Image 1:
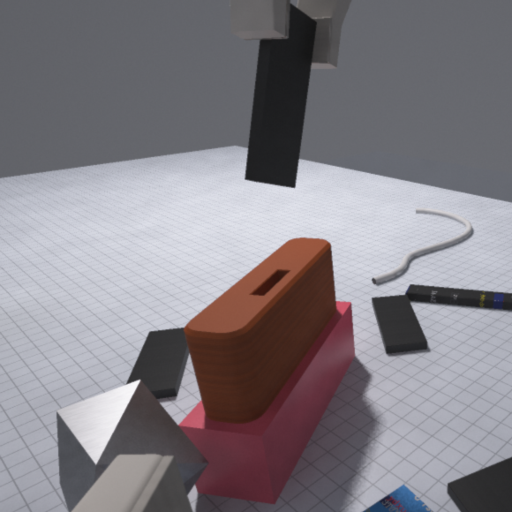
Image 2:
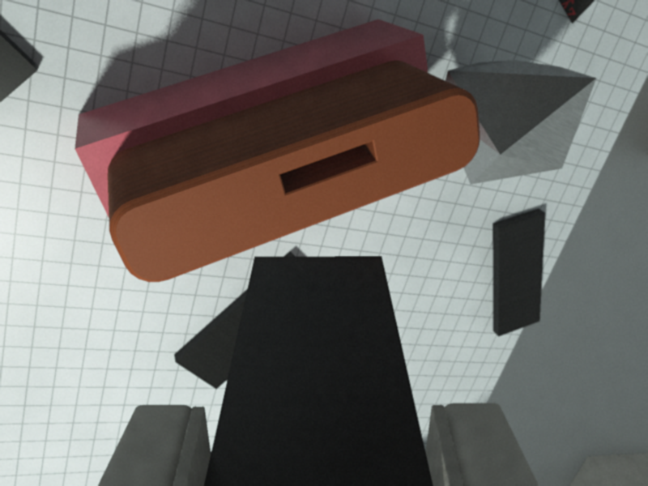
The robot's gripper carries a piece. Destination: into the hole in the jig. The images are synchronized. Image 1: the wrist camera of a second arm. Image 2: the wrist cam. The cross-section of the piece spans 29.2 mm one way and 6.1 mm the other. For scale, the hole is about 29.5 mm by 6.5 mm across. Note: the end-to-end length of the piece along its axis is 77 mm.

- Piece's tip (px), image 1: (271, 184)
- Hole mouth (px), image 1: (271, 281)
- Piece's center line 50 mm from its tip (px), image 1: (284, 73)
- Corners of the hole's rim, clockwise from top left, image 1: (250, 294), (277, 269), (289, 270), (263, 295)
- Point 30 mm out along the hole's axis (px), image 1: (261, 221)
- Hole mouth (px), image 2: (329, 167)
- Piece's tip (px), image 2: (318, 267)
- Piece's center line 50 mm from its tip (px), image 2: (318, 419)
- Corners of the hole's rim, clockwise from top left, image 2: (280, 174), (373, 141), (376, 160), (285, 194)
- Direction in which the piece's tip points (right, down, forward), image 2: [-0.01, -0.41, 0.91]
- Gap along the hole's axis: 42 mm
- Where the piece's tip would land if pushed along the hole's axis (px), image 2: (272, 195)
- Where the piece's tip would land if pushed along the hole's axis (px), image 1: (282, 266)
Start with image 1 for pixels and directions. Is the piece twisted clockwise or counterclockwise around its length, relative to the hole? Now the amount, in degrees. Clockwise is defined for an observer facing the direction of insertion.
Clockwise, 14 deg
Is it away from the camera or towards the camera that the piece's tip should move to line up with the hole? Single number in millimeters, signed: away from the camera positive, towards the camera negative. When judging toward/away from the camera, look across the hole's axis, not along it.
-18
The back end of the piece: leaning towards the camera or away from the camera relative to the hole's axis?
Away
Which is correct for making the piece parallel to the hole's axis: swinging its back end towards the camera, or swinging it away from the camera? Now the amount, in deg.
Towards, 12 deg
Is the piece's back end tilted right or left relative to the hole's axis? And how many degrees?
Right, 15 deg
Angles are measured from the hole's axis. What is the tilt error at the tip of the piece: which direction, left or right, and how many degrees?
Left, 15°
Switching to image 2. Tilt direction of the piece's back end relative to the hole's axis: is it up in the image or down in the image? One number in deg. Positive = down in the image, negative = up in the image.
-4
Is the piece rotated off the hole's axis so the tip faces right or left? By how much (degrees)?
Right, 18 deg
